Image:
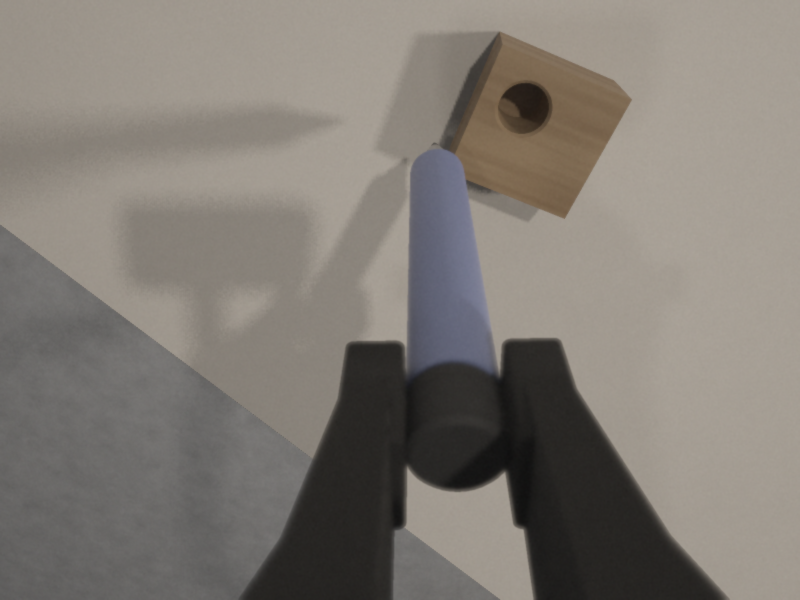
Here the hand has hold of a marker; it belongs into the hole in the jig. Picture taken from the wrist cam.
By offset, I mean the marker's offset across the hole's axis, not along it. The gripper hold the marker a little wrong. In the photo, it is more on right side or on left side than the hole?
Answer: Left side
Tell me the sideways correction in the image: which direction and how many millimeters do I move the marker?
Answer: Right, 30.5 mm
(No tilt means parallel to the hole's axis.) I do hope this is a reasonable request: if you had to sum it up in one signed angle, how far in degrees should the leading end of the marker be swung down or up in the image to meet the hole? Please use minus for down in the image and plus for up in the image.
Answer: -2°
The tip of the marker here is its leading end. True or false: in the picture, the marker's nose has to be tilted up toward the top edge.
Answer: False
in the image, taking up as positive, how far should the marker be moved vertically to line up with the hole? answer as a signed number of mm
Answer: +11.2 mm
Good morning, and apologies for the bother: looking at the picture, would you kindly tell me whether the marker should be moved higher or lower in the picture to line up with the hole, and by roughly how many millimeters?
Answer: Higher, by 11.2 mm
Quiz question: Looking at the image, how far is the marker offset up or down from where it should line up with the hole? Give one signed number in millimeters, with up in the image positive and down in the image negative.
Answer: -11.2 mm
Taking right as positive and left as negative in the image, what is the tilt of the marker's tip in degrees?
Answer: -5°
